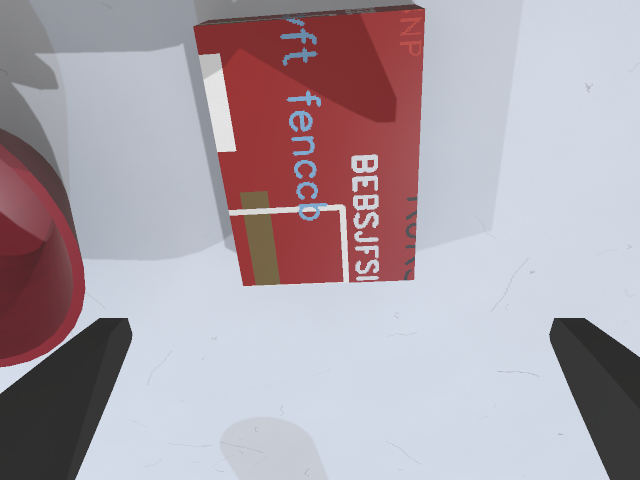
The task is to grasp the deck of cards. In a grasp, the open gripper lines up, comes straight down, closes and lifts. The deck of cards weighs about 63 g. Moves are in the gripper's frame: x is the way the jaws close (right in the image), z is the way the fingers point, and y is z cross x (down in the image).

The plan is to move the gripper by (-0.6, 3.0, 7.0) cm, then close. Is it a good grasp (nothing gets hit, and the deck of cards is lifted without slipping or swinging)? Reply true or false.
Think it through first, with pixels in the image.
Open fingertips: (207, 258) and (435, 257)
Their height above the table: 0.5 cm
Way in: clear.
The fingers overlap it by 1.1 cm from their tips.
Width at the pads: 5.8 cm
Once gripped, the pads press on it head-on.
Weight: about 63 g
Center of mass: (319, 161), 3.9 cm horizontally from the middle of where it's gripped
The pads can hold that.
Answer: true

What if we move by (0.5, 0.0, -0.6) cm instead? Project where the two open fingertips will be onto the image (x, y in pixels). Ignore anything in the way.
(143, 346) and (590, 347)
